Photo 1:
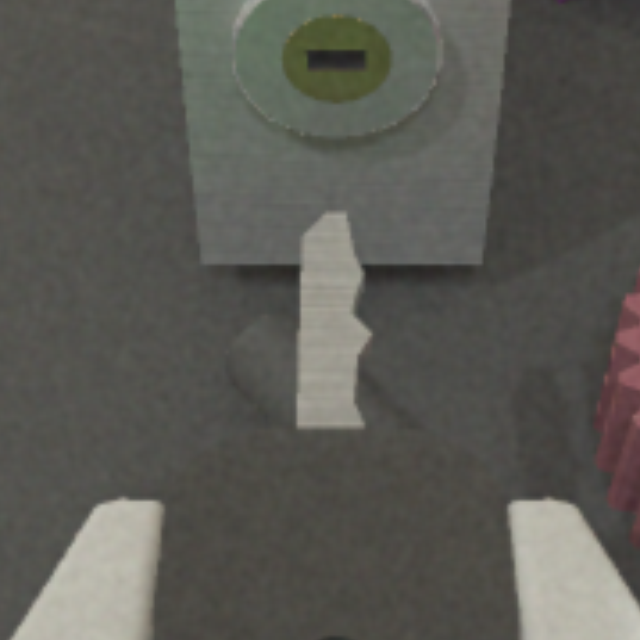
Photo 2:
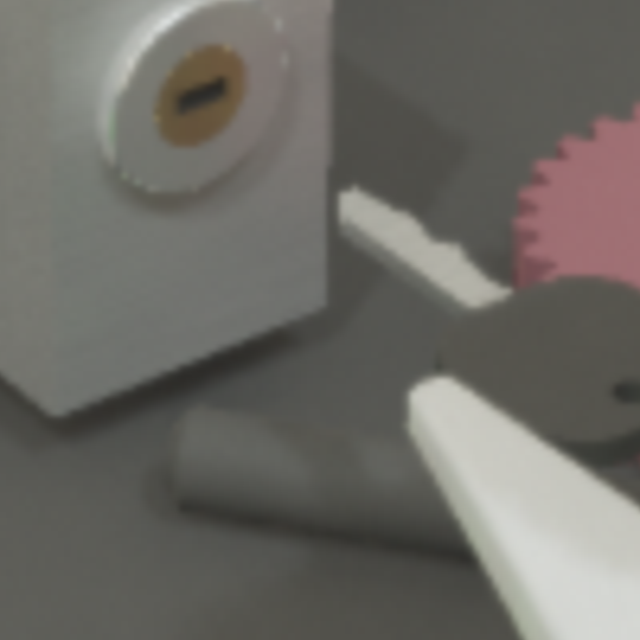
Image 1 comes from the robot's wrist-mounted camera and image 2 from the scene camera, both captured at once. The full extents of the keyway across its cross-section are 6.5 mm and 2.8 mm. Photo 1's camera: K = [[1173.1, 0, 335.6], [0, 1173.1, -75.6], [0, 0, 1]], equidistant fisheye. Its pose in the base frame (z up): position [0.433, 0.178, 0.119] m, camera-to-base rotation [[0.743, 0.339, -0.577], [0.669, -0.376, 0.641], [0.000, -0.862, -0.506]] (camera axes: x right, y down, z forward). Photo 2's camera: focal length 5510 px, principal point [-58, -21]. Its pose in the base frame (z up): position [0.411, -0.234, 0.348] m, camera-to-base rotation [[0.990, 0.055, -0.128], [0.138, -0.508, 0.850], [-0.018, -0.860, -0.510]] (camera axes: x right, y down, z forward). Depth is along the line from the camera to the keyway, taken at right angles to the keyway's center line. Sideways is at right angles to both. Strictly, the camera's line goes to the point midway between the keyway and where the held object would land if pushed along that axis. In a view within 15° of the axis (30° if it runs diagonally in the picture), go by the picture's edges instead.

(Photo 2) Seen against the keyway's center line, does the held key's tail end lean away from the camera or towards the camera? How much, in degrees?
0 deg

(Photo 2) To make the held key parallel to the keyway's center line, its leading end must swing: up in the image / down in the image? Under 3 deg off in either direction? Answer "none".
none
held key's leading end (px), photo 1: [336, 221]
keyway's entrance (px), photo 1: [336, 60]
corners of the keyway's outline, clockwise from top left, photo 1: [306, 49], [366, 49], [366, 70], [306, 70]
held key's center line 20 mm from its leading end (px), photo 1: [336, 394]
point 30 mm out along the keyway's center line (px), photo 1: [336, 261]
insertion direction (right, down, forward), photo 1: [0.00, -0.51, 0.86]
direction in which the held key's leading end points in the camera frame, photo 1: [0.00, -0.51, 0.86]
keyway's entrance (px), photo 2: [201, 96]
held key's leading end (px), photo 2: [347, 201]
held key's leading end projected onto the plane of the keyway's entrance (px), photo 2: [200, 95]
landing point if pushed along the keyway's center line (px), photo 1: [336, 59]
